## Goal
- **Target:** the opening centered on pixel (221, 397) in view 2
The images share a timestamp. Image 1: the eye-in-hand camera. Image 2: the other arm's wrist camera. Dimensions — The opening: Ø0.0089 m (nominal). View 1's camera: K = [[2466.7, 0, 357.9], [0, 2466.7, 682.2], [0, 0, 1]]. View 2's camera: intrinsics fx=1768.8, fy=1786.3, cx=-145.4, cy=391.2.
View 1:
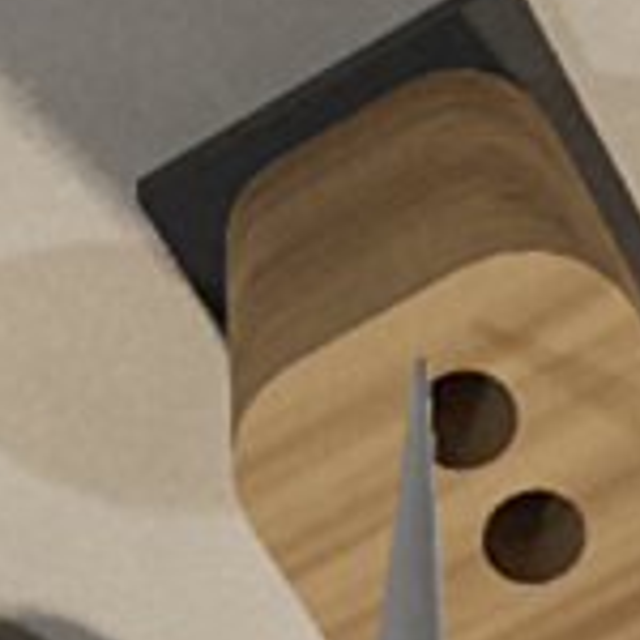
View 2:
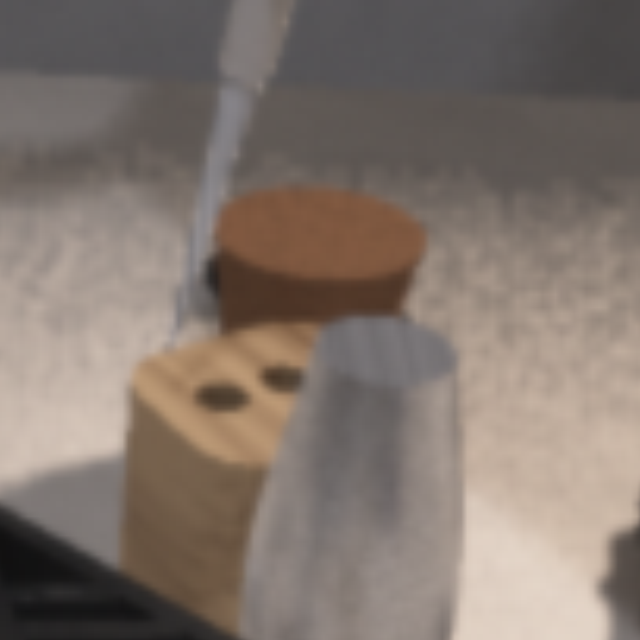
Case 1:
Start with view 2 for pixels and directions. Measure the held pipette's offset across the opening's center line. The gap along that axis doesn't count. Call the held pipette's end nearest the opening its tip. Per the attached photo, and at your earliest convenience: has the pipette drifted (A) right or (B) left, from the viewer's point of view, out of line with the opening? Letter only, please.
B

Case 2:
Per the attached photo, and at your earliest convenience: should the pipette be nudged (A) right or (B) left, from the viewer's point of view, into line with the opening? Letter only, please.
A

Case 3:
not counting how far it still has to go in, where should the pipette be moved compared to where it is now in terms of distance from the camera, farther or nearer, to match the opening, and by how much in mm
farther, 5.3 mm

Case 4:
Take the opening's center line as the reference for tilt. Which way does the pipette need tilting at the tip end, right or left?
Right

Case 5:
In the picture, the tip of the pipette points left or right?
left

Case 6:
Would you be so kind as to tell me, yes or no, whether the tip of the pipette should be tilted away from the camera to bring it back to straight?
No

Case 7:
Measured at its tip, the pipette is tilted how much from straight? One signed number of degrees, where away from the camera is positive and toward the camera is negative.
+5°
